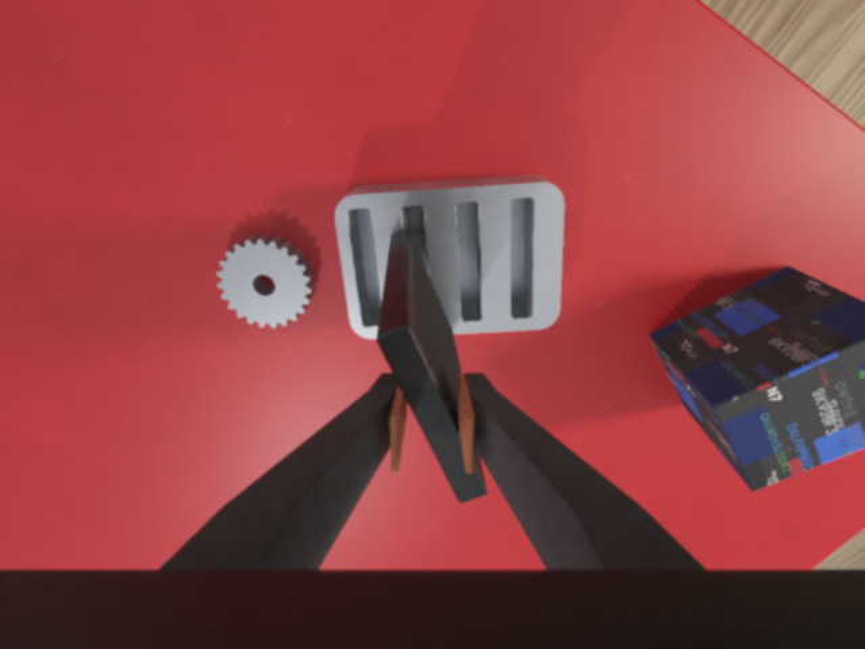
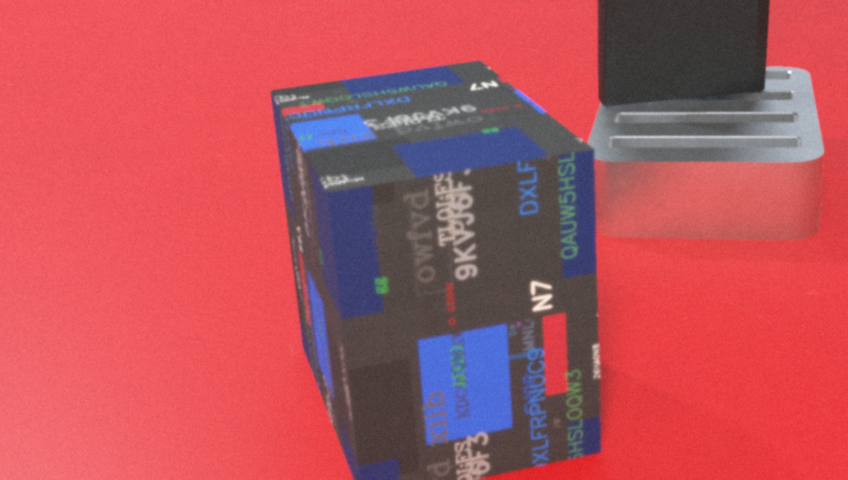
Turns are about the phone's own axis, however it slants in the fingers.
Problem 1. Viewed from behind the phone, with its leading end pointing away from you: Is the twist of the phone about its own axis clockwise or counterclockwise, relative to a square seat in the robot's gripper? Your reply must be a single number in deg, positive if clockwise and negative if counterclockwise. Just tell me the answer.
-23
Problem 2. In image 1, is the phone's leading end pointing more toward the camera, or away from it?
Away
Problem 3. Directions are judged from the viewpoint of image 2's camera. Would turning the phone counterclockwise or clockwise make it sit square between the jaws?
Clockwise
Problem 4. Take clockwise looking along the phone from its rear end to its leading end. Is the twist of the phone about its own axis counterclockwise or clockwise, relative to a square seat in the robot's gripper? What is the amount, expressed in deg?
23 degrees counterclockwise
